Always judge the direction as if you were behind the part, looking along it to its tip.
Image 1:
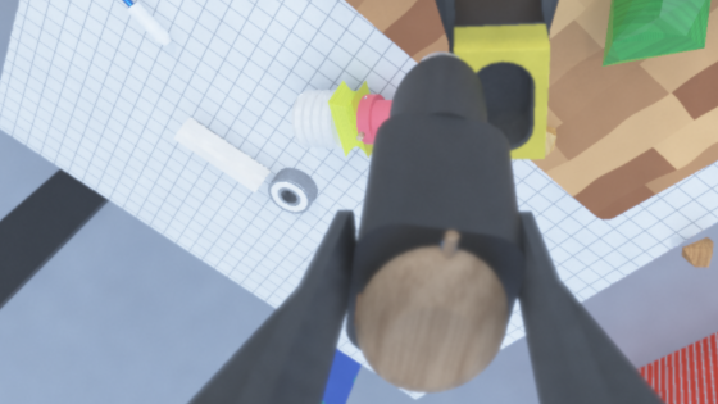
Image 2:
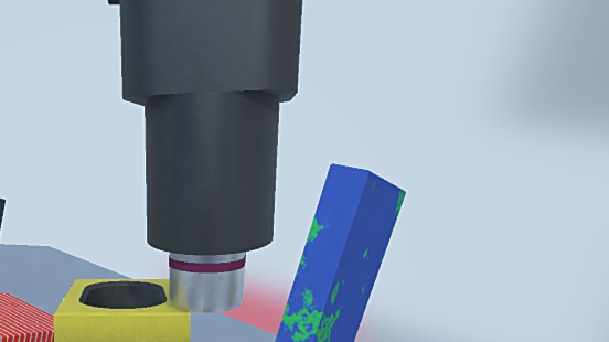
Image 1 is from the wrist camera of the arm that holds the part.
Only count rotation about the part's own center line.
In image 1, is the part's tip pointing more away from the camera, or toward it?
Away

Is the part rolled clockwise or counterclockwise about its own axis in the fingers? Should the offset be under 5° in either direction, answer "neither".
Clockwise
